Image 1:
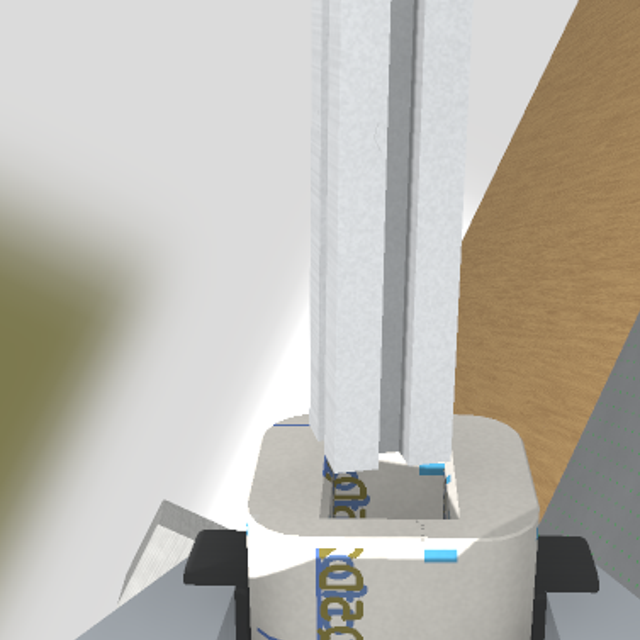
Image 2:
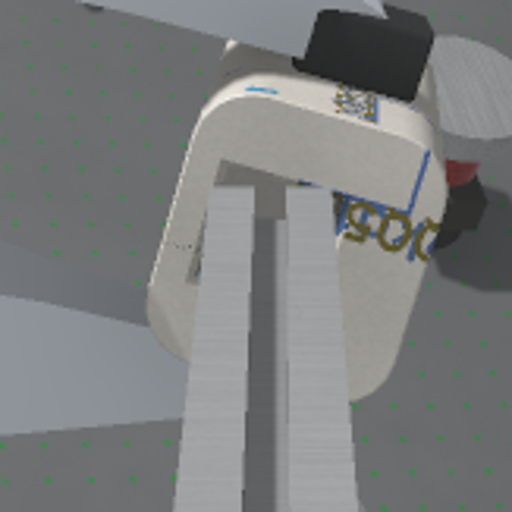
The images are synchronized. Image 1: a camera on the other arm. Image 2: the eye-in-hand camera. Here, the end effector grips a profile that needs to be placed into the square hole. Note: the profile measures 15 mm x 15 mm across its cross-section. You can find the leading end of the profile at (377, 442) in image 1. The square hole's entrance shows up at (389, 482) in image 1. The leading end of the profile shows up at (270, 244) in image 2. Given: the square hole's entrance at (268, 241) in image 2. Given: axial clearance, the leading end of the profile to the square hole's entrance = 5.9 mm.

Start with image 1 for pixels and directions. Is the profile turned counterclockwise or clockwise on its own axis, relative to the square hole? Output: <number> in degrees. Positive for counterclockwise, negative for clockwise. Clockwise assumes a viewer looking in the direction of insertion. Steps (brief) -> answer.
Across its tip, its midline runs from (321, 447) to (432, 437)
Matched to the square hole, that would run from (319, 440) to (434, 443)
So it's rolled about 16° counterclockwise
=> 16

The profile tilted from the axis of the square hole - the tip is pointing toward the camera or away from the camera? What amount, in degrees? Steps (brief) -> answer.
Tip at (377, 442)
50 mm back along its center line: (387, 49)
If it were straight, that would be at (380, 52)
The difference has a component of 3.4 px away from the camera
At about 1.13 px/mm, that's 3.4 / 1.13 = 3.0 mm
Its rear end leans asin(3.0 / 50) = 3° that way, so its tip points toward the camera
=> 3 deg toward

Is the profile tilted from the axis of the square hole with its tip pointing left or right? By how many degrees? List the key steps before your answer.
Tip at (377, 442)
50 mm back along its center line: (387, 49)
If it were straight, that would be at (380, 52)
The difference has a component of 7.4 px right
At about 8.68 px/mm, that's 7.4 / 8.68 = 0.9 mm
Its rear end leans asin(0.9 / 50) = 1° that way, so its tip points left
=> 1 deg left

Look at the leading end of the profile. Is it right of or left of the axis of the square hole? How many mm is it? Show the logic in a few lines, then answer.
Tip at (377, 442), square hole at (389, 482)
Gap along the axis ≈ 5.9 mm
Pushed straight in, it lands at (377, 481)
Its miss has a component of 12.4 px left
Scale that way ≈ 7.56 px/mm
Offset = 12.4 / 7.56 = 1.6 mm
=> 1.6 mm left
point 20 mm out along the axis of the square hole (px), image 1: (391, 343)
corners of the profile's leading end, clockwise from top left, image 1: (309, 424), (415, 414), (450, 461), (334, 473)
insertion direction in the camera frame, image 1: [-0.01, 0.94, 0.35]
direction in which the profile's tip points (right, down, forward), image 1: [-0.03, 0.96, 0.29]
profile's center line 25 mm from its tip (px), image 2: (269, 320)
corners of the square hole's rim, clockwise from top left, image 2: (226, 168), (343, 202), (309, 312), (194, 279)
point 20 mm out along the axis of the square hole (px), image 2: (258, 293)
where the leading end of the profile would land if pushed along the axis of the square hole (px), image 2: (273, 229)

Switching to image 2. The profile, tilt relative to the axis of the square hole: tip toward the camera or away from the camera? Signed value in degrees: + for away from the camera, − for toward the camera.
-1

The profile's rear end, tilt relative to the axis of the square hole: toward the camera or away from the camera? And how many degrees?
1 deg away
